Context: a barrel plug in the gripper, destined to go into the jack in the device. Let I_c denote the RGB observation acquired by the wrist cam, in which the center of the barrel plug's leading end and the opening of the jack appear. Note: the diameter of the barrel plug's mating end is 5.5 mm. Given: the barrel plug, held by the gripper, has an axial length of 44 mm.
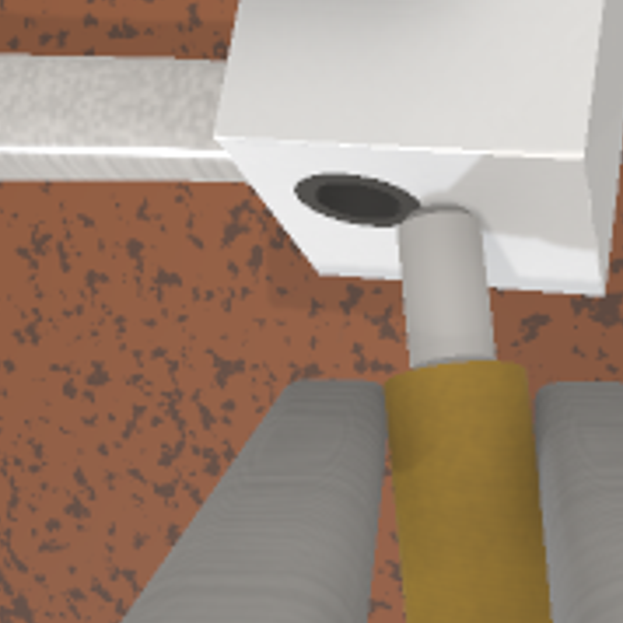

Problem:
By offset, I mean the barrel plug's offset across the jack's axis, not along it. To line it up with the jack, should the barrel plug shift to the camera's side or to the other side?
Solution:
the other side
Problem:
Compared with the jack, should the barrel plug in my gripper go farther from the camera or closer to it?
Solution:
It should go farther from the camera.
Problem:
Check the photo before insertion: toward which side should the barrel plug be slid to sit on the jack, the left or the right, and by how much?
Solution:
The left, 5.2 mm
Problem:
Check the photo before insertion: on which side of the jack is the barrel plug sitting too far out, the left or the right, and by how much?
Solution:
The right, 5.2 mm
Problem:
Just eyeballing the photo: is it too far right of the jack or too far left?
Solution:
It's too far right.
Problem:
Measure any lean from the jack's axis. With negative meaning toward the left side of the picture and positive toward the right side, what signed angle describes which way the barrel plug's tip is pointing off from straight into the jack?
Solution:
-14°
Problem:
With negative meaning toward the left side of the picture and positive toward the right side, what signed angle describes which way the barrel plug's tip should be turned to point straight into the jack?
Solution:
+14°
